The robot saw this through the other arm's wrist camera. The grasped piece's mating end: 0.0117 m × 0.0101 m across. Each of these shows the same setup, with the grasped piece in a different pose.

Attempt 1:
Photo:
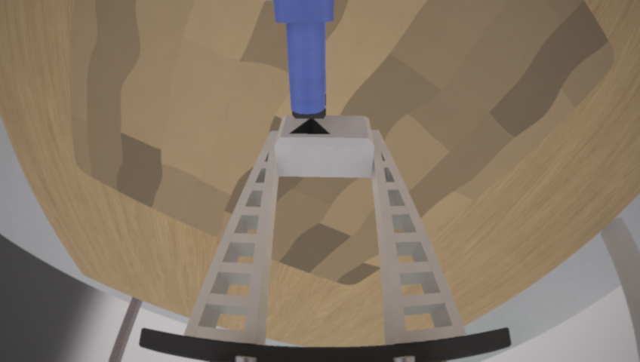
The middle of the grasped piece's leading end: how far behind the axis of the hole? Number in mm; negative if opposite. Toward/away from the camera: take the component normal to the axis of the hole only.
0.0
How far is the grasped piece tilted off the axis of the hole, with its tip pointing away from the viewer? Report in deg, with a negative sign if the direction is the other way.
0
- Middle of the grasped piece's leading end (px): (309, 114)
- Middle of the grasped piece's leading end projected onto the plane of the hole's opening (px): (310, 127)

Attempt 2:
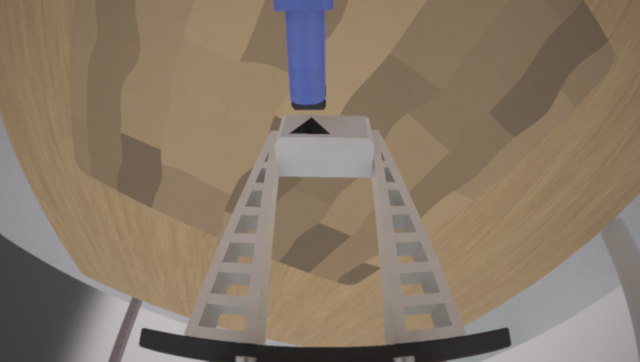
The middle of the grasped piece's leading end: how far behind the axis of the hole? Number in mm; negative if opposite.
-0.1
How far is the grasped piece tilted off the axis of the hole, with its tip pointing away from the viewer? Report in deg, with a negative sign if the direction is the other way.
0
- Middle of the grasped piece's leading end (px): (309, 106)
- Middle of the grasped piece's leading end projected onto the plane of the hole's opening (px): (310, 128)

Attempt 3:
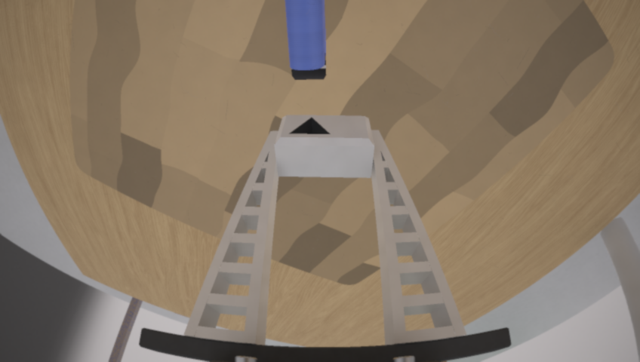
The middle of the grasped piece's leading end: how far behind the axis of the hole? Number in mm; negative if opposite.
5.0
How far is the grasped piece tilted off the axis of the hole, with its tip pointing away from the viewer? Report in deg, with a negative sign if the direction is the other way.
-1
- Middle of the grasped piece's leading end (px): (310, 76)
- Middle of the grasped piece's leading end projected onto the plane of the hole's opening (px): (311, 121)

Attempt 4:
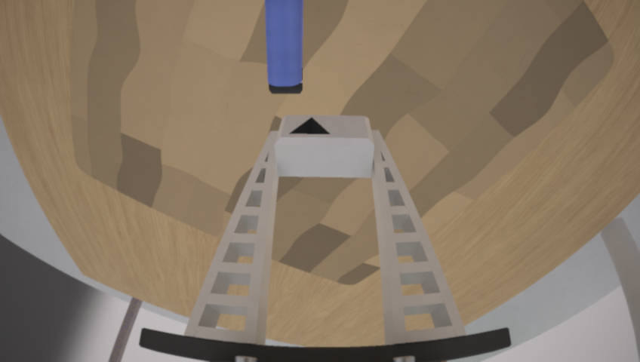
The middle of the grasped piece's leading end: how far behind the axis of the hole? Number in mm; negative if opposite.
5.2
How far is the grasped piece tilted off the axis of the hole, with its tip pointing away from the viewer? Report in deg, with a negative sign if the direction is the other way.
0
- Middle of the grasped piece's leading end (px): (286, 90)
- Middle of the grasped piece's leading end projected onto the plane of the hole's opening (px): (288, 122)

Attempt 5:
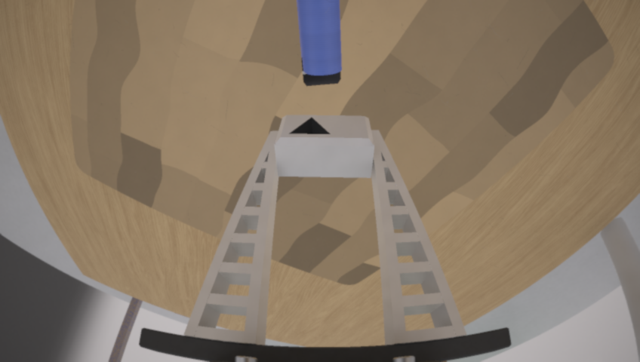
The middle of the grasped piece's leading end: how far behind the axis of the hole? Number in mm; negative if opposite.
-4.2
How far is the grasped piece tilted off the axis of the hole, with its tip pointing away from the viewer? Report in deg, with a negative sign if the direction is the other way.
0
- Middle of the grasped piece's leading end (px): (321, 81)
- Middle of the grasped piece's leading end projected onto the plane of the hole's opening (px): (321, 133)

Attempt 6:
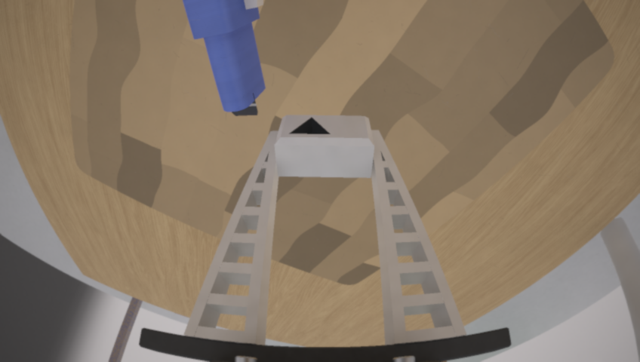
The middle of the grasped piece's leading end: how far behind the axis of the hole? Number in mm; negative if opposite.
15.6
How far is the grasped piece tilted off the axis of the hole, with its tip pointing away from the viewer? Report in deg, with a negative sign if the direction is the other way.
-2
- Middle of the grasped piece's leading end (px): (249, 112)
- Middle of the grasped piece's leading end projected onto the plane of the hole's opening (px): (249, 115)

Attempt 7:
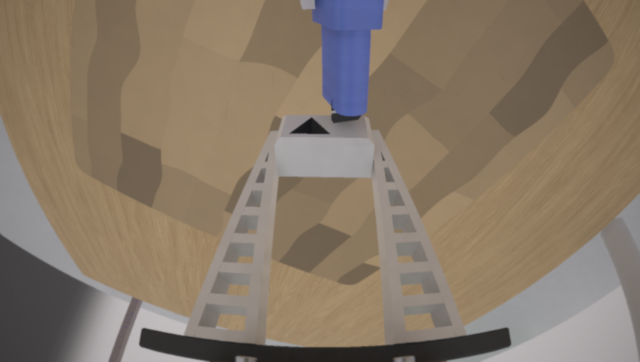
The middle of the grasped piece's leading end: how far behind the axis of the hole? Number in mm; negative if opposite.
4.7
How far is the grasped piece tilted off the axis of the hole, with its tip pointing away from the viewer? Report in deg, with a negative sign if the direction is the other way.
-2
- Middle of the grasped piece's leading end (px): (343, 118)
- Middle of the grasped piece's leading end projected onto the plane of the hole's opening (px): (343, 121)
